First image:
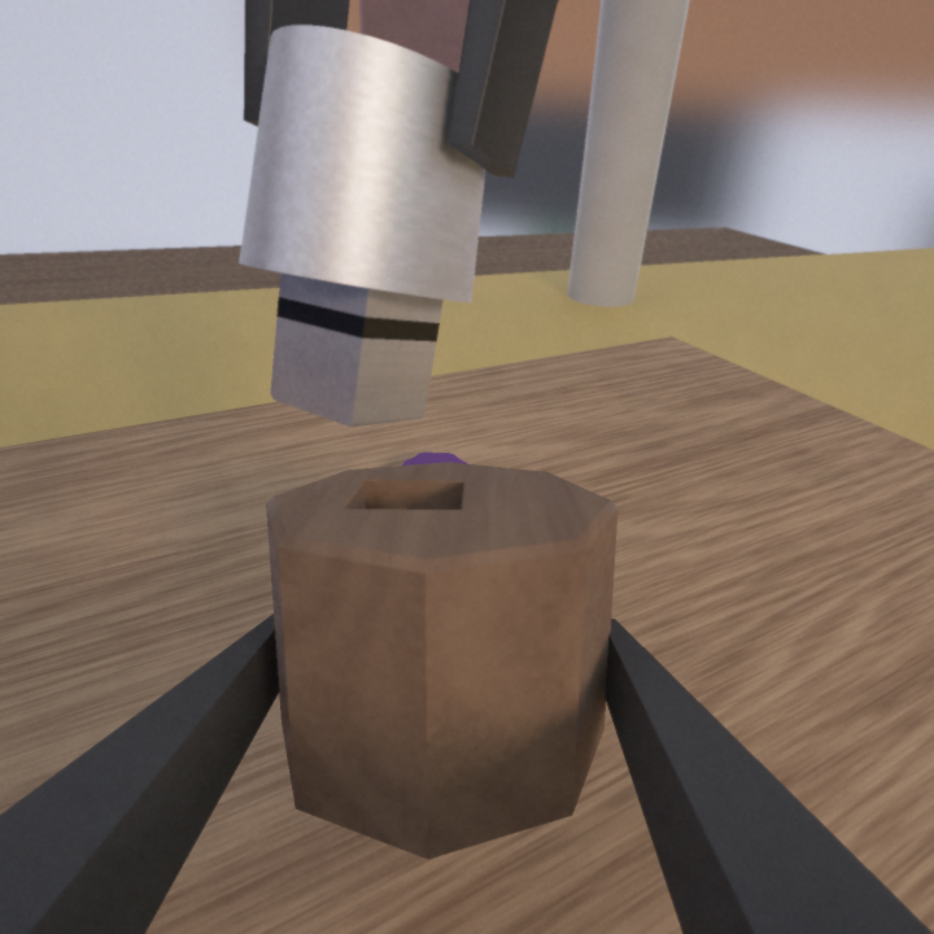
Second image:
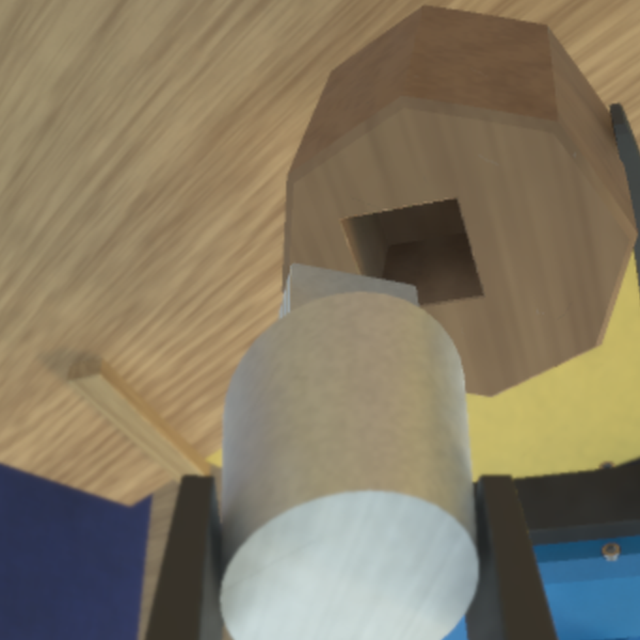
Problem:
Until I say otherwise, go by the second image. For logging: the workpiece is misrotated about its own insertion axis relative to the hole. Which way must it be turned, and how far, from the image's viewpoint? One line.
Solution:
counterclockwise 31.8 degrees

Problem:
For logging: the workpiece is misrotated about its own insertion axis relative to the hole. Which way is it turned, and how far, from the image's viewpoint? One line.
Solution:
clockwise 31.8 degrees

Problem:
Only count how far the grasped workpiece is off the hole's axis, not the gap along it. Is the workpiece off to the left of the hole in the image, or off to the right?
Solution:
It's off to the left.

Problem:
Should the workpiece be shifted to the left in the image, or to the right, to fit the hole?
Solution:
It should be shifted to the right.

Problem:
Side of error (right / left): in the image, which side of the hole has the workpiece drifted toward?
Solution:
Left

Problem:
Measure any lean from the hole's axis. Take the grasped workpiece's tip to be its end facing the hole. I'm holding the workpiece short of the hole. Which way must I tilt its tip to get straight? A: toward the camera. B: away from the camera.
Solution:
A

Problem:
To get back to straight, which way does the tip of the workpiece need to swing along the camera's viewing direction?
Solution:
Toward the camera

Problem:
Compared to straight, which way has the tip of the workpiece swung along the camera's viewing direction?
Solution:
Away from the camera

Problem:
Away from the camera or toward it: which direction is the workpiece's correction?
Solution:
Toward the camera.

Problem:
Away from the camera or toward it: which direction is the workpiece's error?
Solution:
Away from the camera.

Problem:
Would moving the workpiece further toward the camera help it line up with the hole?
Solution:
Yes

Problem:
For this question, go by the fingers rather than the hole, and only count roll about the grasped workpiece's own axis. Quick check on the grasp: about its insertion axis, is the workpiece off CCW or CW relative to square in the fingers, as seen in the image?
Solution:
CW

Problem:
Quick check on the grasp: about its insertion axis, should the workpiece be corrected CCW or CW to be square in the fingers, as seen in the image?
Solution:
CCW

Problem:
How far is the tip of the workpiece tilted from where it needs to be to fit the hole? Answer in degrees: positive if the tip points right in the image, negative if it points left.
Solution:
-10.0°
